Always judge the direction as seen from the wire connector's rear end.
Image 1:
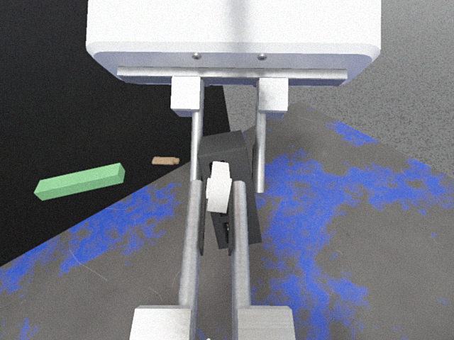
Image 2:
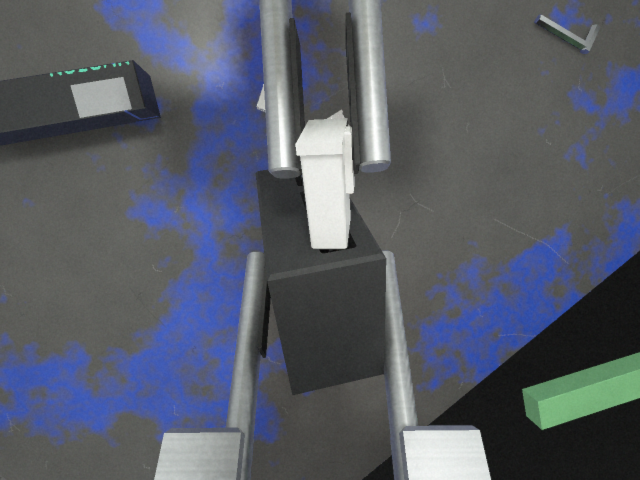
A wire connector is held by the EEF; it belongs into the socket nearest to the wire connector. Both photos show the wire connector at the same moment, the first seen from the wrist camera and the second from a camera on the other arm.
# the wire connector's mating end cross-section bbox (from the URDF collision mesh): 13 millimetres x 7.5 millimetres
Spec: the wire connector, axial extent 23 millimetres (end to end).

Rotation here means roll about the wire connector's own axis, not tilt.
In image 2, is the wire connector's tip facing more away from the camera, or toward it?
Away

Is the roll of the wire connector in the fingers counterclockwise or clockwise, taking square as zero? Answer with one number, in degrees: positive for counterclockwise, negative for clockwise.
-6
